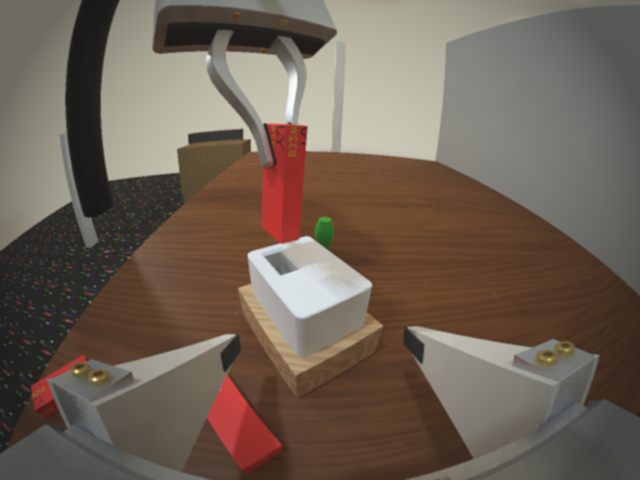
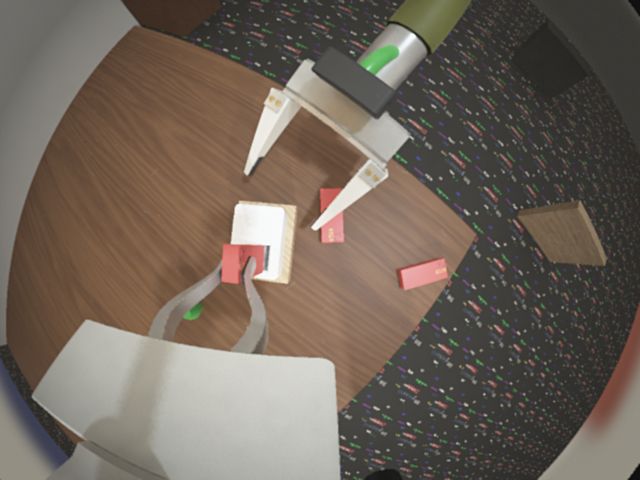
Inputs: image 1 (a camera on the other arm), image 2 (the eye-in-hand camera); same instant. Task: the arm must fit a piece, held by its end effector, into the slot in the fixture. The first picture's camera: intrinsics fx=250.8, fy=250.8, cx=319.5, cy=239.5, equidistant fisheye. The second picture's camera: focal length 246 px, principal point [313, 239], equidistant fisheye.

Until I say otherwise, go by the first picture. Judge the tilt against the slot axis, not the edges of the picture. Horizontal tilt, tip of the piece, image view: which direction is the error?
Left
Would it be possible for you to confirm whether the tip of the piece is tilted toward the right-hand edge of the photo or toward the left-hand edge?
It is tilted toward the left-hand edge.
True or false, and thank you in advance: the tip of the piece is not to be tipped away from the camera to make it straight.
False
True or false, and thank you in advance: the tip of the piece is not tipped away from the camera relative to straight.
True
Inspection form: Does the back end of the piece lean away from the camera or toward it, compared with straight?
The back end leans 1.5° away from the camera.
